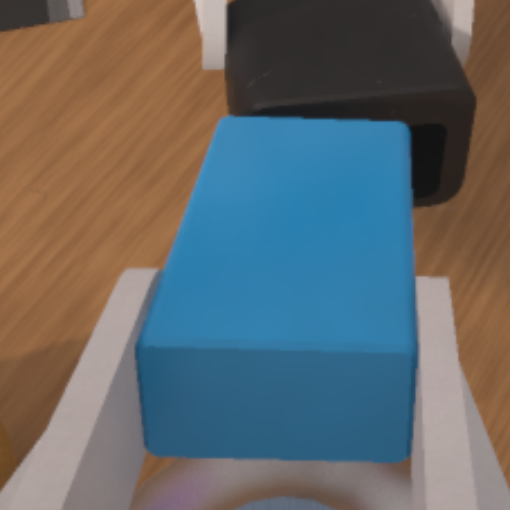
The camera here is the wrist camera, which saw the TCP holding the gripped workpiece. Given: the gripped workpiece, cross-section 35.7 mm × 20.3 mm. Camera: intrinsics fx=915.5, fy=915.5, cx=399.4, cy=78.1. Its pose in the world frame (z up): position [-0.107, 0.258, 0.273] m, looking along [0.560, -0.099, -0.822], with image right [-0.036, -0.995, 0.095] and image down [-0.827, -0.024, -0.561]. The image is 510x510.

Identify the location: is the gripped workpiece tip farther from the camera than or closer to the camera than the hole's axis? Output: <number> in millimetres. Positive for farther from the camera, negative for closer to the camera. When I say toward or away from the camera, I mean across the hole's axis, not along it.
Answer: -13.8
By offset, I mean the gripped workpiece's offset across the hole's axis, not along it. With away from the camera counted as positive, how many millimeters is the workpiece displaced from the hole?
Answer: -13.8 mm
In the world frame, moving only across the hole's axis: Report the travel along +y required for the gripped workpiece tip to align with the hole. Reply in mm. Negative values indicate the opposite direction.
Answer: -10.6
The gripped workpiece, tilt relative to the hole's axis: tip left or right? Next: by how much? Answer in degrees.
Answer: 10 degrees right
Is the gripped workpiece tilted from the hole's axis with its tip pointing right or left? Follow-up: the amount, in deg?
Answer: 10 degrees right
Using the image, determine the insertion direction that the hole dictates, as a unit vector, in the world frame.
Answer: [0.94, 0.17, -0.29]
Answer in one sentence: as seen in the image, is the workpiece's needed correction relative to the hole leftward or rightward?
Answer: Its needed correction is rightward.
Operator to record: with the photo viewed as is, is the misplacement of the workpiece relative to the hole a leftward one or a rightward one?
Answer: Leftward
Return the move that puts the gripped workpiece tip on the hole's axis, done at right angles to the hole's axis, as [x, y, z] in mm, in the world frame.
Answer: [-1.7, -10.6, -11.8]
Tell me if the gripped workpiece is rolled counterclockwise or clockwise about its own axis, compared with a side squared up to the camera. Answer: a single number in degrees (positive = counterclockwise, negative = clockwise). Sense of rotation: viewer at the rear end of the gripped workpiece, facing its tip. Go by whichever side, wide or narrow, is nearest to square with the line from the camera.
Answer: 7
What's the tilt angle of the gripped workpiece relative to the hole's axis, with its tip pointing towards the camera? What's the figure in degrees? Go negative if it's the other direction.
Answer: -17
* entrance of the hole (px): (357,170)
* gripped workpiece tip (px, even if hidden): (314,164)
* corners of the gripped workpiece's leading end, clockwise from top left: (222,117), (405,123), (401,208), (226,203)
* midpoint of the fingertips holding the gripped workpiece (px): (292,303)
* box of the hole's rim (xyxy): [266, 121, 448, 217]
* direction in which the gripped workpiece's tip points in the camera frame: [-0.01, -0.42, 0.91]
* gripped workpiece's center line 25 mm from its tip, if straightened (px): (337,266)
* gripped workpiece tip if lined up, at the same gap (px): (365,200)
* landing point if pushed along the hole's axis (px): (306,133)
